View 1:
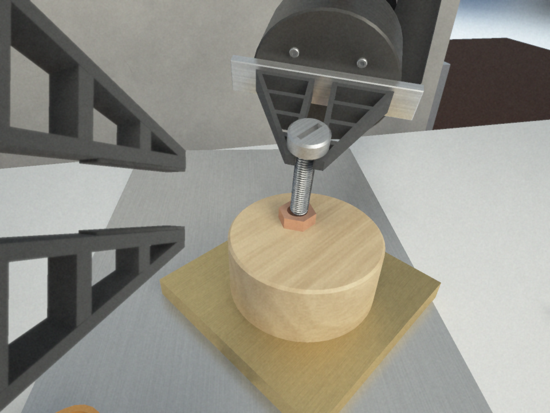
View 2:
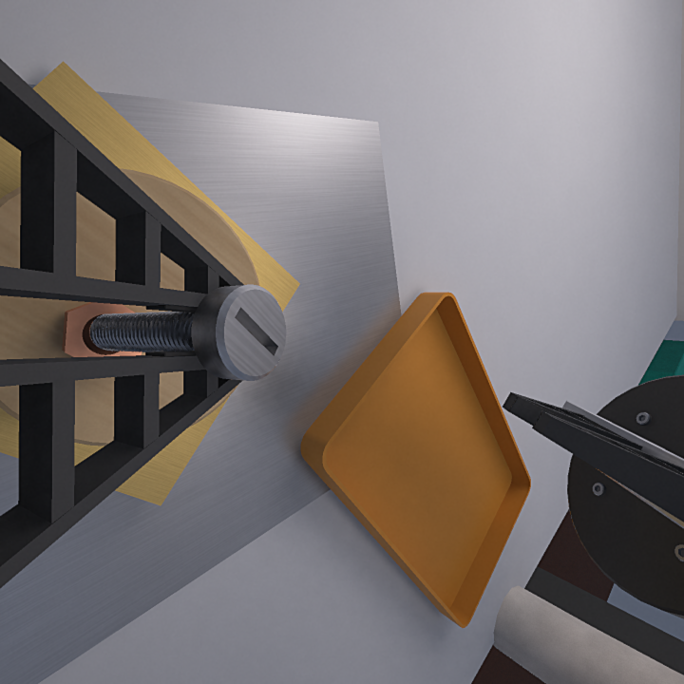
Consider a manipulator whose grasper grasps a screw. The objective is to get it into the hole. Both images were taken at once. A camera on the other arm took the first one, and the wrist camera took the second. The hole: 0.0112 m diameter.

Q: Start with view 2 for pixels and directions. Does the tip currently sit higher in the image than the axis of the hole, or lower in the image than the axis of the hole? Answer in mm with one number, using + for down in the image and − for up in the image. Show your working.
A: Tip at [108, 332], hole at [106, 334]
Gap along the axis ≈ 1.6 mm
Pushed straight in, it lands at [107, 331]
Its miss has a component of 2.9 px up in the image
Scale that way ≈ 3.65 px/mm
Offset = 2.9 / 3.65 = 0.8 mm
Answer: -0.8
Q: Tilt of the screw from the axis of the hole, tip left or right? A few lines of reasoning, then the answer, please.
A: Tip at [108, 332]
50 mm back along its center line: [239, 332]
If it were straight, that would be at [163, 352]
The difference has a component of 82.1 px right
At about 5.31 px/mm, that's 82.1 / 5.31 = 15.5 mm
Its rear end leans asin(15.5 / 50) = 18° that way, so its tip points left
Answer: Left
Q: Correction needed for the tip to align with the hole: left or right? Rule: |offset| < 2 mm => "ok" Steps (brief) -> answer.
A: Tip at [108, 332], hole at [106, 334]
Gap along the axis ≈ 1.6 mm
Pushed straight in, it lands at [107, 331]
Its miss has a component of 0.4 px right
Scale that way ≈ 4.24 px/mm
Offset = 0.4 / 4.24 = 0.1 mm
Answer: ok
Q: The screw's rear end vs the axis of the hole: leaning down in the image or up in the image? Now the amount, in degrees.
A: 3° up
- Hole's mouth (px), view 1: [297, 210]
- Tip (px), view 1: [299, 208]
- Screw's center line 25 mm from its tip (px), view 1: [303, 177]
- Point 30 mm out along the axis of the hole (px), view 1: [301, 161]
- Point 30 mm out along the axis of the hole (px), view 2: [133, 345]
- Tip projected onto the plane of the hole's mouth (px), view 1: [298, 210]
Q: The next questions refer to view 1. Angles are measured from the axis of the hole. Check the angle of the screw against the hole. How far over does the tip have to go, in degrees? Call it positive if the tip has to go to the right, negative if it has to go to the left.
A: +2°
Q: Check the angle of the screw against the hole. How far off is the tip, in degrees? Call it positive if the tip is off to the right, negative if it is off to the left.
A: -2°
